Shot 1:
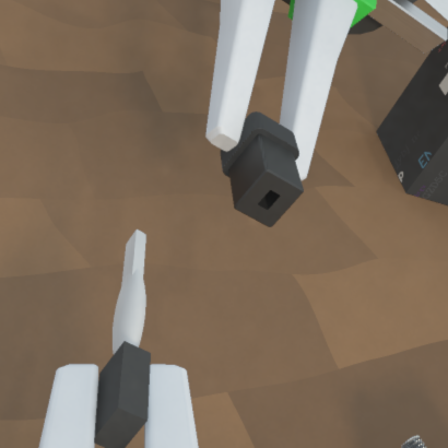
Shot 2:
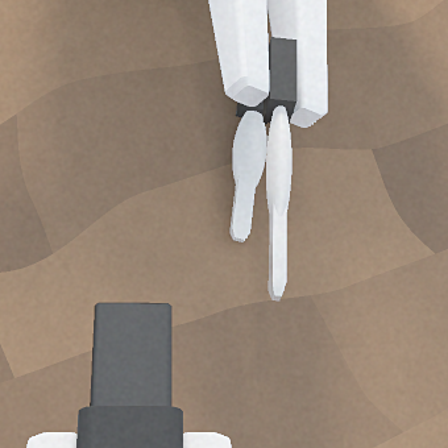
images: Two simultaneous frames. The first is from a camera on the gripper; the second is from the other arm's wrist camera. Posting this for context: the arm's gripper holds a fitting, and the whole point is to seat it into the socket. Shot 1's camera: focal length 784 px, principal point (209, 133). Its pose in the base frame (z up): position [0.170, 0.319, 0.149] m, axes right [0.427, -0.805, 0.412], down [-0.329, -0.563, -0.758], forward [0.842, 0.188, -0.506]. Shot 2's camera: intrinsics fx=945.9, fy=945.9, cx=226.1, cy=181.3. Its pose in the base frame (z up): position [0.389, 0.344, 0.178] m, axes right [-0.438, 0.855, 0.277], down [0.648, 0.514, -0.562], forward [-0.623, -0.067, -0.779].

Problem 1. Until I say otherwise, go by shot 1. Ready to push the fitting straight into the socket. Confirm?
Not yet. Swing the fitting's tail end 4 degrees to the far side, pivoting on its tip. Move the fitting 0.0297 m right and 0.0026 m to the far side. Then slide it straight in.
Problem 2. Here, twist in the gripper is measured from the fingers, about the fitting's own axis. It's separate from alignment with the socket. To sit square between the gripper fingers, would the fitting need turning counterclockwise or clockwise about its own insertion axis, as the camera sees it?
Counterclockwise
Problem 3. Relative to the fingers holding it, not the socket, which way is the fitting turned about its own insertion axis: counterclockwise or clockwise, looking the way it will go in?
Clockwise
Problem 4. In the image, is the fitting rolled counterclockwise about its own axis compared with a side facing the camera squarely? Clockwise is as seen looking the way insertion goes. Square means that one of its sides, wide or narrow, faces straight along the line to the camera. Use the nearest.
no
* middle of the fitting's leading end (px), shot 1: (136, 234)
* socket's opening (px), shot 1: (269, 200)
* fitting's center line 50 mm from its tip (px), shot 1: (120, 415)
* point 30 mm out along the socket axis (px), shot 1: (288, 290)
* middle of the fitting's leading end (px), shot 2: (277, 298)
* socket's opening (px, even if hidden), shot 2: (133, 319)
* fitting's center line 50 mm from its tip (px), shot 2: (280, 63)
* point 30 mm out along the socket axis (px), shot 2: (137, 150)
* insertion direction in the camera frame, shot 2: [0.03, 0.85, -0.52]
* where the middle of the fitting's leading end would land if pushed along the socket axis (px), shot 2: (280, 360)
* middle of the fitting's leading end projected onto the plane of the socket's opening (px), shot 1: (137, 202)
